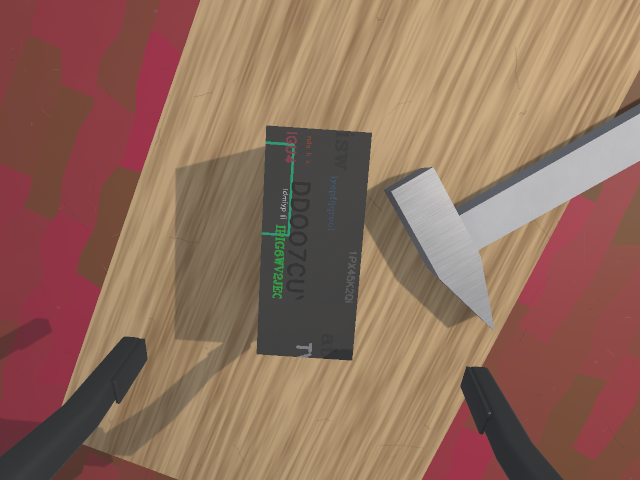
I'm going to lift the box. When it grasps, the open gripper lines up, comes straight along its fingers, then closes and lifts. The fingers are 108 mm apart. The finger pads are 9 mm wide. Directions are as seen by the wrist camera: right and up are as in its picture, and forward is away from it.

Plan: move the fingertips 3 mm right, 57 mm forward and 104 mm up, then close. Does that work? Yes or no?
No

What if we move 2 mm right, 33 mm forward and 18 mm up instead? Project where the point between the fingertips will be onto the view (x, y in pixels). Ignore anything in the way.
(313, 296)

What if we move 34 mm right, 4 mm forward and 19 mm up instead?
(402, 304)

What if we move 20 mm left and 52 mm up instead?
(247, 209)

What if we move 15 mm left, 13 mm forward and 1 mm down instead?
(267, 352)

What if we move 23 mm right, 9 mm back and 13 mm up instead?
(376, 329)

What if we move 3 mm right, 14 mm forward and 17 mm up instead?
(315, 306)

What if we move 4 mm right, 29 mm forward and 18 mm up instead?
(317, 297)

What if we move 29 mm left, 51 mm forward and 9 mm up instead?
(249, 308)
